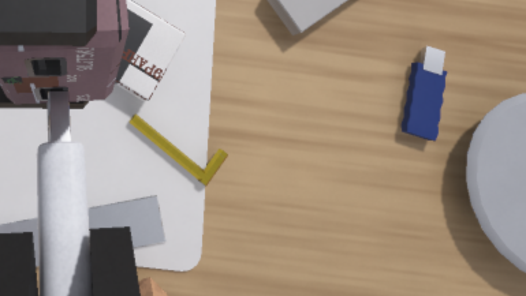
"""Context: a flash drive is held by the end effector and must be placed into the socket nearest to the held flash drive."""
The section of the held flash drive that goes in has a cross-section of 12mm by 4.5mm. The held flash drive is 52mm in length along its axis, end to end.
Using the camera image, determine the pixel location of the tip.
(57, 99)
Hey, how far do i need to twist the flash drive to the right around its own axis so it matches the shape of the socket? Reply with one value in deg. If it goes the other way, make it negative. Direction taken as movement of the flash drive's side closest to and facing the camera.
-5
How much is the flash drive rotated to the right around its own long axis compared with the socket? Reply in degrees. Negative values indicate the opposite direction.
5
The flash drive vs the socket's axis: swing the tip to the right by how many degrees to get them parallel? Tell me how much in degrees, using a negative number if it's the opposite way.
0
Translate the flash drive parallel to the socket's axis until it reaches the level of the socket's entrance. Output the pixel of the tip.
(57, 95)
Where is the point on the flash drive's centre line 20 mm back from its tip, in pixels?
(60, 189)
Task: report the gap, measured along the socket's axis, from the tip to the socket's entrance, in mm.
1 mm
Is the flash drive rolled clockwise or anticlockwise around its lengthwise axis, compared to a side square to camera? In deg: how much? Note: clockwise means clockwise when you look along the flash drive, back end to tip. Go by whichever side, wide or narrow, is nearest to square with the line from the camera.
clockwise, 4 deg
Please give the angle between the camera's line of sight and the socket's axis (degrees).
79 deg
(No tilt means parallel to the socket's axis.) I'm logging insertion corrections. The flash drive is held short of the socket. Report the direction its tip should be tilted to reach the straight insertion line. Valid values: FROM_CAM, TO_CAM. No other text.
TO_CAM
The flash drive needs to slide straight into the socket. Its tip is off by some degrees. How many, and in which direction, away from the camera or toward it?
8 degrees, away from the camera.
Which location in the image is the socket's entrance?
(51, 93)
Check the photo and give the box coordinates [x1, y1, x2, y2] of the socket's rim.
[38, 87, 64, 99]
